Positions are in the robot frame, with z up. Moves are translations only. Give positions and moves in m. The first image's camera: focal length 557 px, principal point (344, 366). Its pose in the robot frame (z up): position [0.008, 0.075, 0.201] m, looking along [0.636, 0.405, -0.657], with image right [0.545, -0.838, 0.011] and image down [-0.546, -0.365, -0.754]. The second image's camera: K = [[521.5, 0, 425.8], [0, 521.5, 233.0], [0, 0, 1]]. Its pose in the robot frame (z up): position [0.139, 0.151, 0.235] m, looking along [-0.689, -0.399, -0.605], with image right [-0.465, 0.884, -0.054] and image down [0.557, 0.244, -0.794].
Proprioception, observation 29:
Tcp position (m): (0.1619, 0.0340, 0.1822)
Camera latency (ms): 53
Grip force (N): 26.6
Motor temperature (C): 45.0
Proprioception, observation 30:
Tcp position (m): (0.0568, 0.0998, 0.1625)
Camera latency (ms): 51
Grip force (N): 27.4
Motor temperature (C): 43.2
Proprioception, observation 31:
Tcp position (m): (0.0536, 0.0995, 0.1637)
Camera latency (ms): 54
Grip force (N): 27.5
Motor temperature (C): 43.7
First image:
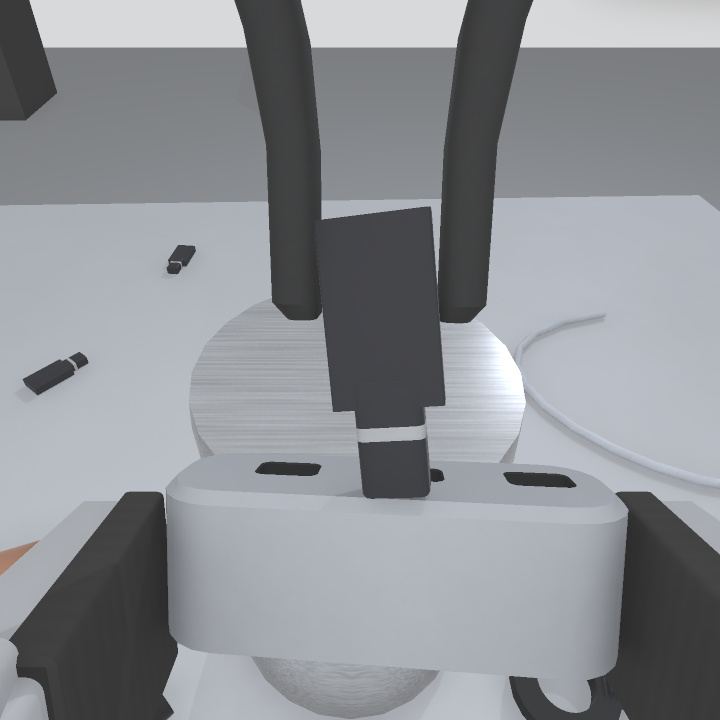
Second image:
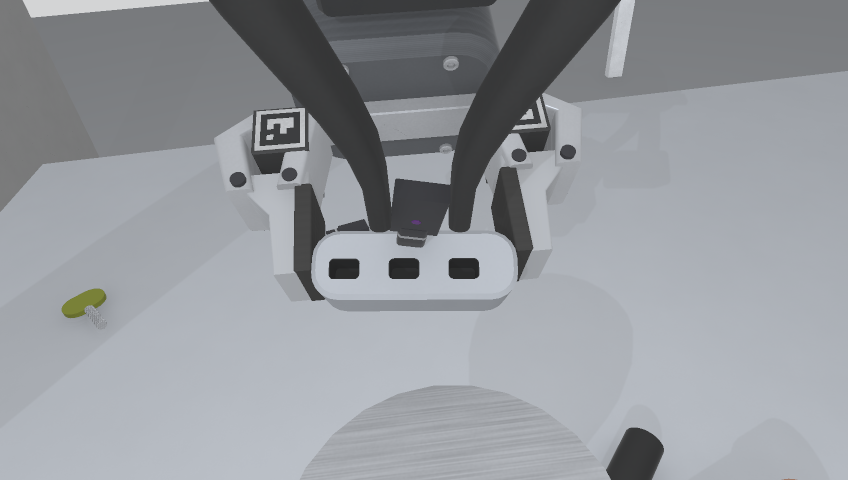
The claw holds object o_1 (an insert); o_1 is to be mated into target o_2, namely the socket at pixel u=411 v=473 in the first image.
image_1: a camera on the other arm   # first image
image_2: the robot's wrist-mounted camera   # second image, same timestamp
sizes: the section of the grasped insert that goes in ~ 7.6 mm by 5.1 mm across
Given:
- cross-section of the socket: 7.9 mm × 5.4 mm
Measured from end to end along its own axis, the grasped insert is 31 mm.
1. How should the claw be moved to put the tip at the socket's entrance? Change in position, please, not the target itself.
(0.0067, 0.0013, -0.0051)
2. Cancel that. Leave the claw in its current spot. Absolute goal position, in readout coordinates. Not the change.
(0.0536, 0.0995, 0.1637)
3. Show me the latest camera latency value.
54 ms
